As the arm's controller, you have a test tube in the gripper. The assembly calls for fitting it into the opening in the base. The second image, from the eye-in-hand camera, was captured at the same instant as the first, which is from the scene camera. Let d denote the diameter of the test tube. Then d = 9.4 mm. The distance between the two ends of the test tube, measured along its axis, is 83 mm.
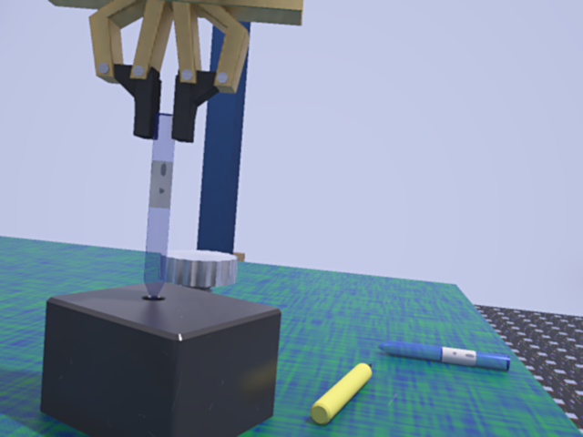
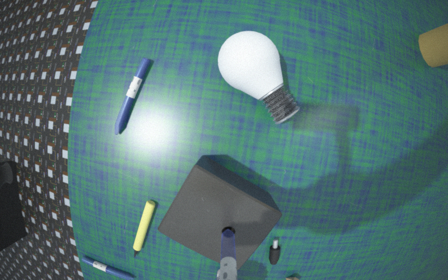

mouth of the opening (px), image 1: [153, 298]
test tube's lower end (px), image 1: [153, 298]
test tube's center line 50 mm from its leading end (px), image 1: [160, 188]
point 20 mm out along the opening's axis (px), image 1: [156, 254]
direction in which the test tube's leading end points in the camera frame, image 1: [-0.08, 1.00, 0.05]
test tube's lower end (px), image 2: [227, 230]
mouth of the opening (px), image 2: [228, 232]
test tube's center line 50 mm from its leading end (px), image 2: [228, 271]
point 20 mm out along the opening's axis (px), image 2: [228, 246]
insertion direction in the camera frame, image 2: [0.01, -0.08, 1.00]
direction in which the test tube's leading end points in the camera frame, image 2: [0.01, -0.08, 1.00]
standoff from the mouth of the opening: 0.2 mm
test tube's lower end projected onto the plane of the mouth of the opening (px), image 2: [227, 230]
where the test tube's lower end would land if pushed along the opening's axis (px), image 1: [153, 299]

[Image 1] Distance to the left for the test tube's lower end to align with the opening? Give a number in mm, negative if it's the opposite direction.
-0.1

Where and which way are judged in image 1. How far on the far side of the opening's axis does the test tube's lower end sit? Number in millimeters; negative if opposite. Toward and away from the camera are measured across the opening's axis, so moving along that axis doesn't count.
-2.2

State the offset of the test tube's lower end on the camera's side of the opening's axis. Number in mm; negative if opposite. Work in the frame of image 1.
2.2

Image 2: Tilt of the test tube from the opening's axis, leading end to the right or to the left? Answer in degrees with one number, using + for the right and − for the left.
0.0
